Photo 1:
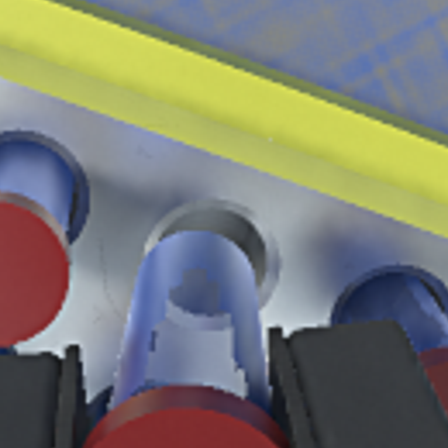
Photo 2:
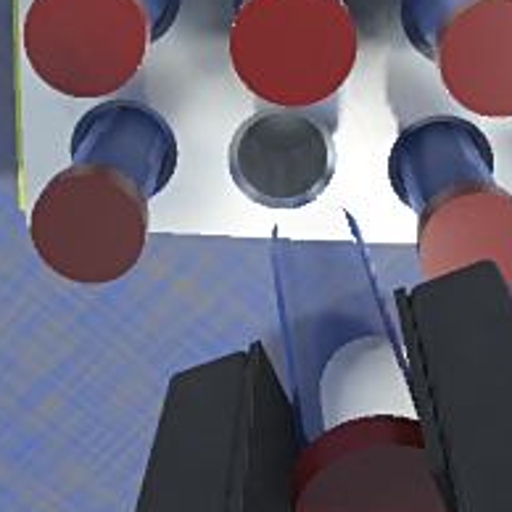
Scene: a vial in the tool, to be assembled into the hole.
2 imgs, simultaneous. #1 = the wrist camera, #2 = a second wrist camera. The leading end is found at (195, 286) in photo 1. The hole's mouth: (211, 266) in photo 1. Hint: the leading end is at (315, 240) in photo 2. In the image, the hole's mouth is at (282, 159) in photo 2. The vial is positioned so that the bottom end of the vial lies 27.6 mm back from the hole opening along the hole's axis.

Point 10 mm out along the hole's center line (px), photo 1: (215, 286)
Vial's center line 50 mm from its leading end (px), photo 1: (189, 435)
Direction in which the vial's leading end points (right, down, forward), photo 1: [0.05, -0.19, 0.98]
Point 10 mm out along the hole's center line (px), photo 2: (282, 177)
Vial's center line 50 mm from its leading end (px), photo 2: (358, 420)
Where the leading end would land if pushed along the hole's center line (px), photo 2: (310, 180)
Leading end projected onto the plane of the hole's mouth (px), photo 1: (186, 229)
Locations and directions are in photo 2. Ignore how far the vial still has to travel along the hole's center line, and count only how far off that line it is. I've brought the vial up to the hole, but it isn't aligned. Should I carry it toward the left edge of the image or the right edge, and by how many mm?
The left edge, 5.0 mm
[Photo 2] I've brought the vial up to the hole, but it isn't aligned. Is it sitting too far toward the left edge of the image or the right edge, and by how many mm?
The right edge, 5.0 mm
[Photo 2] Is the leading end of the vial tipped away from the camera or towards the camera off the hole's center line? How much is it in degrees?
Towards, 2°
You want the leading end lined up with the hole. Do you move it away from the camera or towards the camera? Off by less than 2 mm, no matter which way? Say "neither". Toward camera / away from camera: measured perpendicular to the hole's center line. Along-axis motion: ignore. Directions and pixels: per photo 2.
Towards
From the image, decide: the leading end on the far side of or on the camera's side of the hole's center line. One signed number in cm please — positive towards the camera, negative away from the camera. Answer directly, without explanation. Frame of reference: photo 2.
-0.46
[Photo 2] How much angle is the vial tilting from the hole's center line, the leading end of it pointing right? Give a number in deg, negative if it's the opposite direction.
-4
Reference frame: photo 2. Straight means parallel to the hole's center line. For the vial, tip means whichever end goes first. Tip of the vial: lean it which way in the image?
Right
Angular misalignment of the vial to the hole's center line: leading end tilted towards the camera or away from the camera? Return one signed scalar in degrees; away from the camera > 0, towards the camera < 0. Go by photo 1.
+3
